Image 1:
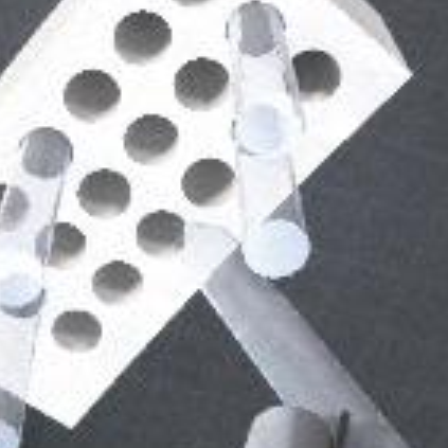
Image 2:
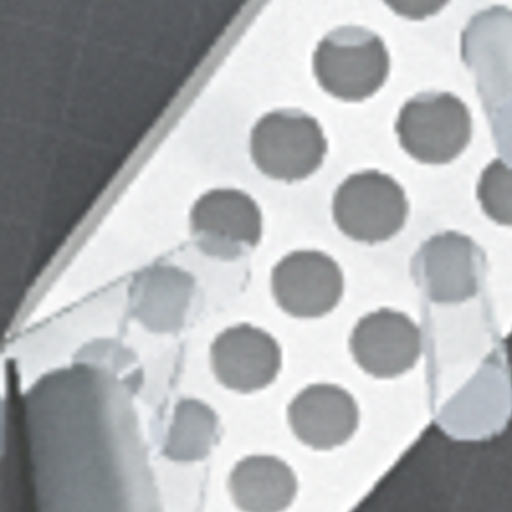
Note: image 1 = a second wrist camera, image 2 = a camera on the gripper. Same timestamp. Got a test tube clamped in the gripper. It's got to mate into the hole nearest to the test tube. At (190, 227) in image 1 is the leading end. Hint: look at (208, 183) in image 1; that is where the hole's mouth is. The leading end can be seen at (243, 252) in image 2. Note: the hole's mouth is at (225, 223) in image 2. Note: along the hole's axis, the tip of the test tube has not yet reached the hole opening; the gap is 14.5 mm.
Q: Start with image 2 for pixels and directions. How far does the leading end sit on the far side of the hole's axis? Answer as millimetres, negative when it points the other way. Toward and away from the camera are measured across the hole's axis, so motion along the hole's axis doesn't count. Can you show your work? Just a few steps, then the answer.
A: Image 2: leading end at (243, 252), hole at (225, 223)
Image 1: leading end at (190, 227), hole at (208, 183)
Let g be the gap along the axis, d the offset away from image 2's camera, and s the offset to the right in image 2
s ≈ 2.8 mm
In image 2 it looks 2.7 mm out along the axis: 0.31 g + 0.95 d - 0.02 s = 2.7
In image 1 it looks 7.0 mm out along the axis: 0.43 g - 0.86 d - 0.26 s = 7.0
Solving: g = 14.4 mm, d = -1.8 mm
Final answer: -1.8

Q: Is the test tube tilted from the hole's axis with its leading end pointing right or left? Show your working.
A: Leading end at (243, 252)
30 mm back along its center line: (122, 325)
If it were straight, that would be at (225, 345)
The difference has a component of 106.3 px left
At about 9.78 px/mm, that's 106.3 / 9.78 = 10.9 mm
Its back end leans asin(10.9 / 30) = 21° that way, so its leading end points right
Final answer: right
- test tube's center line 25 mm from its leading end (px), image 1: (253, 308)
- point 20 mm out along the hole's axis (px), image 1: (211, 237)
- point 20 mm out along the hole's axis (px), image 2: (213, 275)
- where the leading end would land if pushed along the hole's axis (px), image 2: (250, 215)
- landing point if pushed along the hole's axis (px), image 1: (190, 188)
